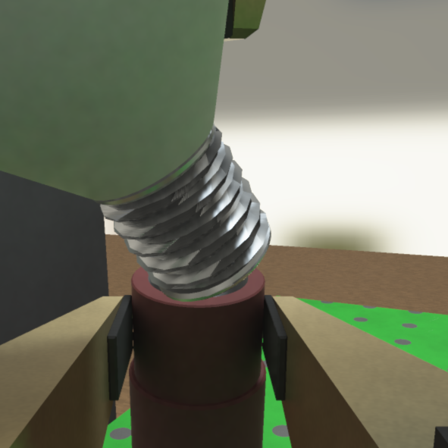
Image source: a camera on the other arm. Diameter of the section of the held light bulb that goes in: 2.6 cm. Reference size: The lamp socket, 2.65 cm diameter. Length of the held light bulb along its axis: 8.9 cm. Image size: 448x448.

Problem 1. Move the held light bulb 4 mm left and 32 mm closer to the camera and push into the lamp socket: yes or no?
No. That move goes the wrong way. Swing the held light bulb's back end 27.6 degrees right and 18.1 degrees farther from the camera, pivoting on its leading end. Shift the held light bulb 4 mm left and 32 mm farther from the camera. Then push it straight in.
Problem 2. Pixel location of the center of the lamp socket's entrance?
(198, 276)
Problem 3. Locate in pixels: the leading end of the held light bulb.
(214, 255)
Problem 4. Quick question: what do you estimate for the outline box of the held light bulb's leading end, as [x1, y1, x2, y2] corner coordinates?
[162, 215, 268, 301]
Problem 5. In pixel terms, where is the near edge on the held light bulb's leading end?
(223, 292)
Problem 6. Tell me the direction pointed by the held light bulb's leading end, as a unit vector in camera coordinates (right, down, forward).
[0.46, 0.72, 0.51]
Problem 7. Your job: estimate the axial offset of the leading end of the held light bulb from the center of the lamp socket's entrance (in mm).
18
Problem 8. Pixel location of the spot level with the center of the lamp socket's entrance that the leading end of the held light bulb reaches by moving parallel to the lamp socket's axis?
(212, 337)
